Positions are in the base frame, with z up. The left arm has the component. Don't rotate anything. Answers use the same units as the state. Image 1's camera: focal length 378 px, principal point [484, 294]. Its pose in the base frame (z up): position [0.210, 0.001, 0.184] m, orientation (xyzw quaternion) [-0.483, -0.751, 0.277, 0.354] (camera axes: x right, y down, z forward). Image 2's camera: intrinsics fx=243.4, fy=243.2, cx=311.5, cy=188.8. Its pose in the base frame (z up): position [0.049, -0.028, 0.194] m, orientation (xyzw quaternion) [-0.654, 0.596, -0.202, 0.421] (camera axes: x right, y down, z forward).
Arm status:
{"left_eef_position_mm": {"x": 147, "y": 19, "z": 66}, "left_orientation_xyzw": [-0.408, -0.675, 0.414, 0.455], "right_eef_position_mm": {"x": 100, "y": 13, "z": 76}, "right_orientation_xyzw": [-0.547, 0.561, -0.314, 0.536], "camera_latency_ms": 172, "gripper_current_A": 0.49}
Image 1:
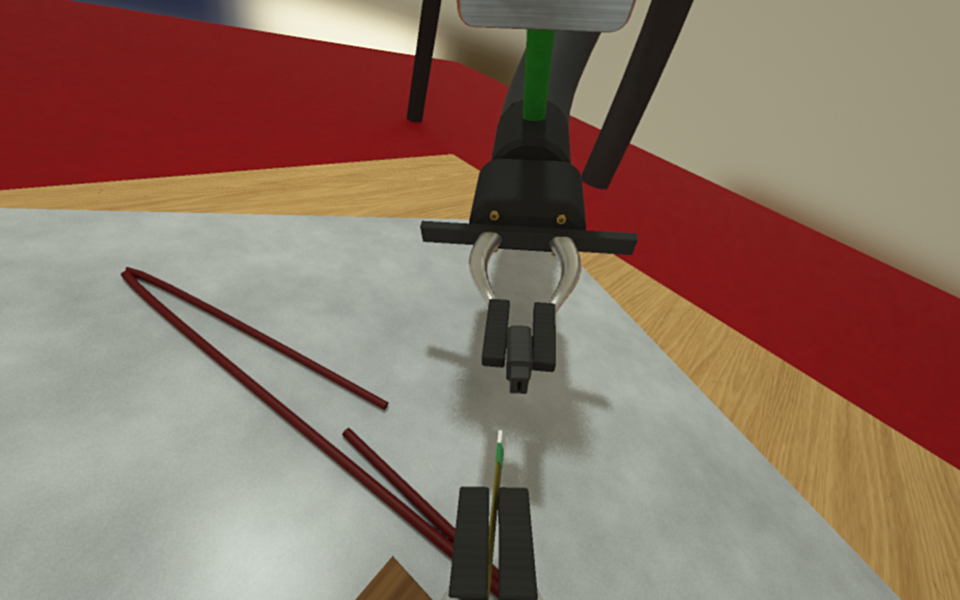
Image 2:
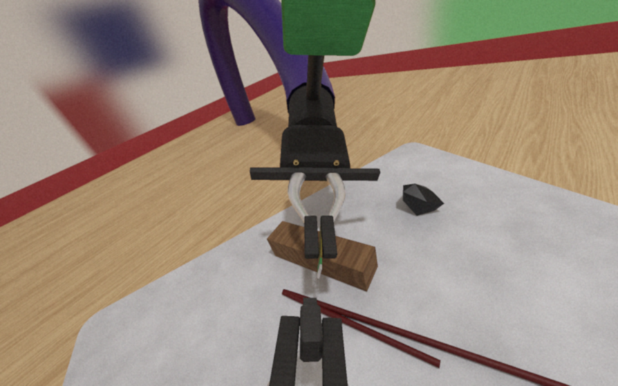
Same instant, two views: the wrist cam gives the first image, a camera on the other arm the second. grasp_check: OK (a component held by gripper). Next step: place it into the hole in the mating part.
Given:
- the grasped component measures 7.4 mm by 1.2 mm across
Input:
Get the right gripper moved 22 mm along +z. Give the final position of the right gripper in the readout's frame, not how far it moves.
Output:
{"x": 100, "y": 13, "z": 98}
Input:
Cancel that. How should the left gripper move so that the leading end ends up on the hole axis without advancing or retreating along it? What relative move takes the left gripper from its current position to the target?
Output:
{"x": -3, "y": 7, "z": -2}
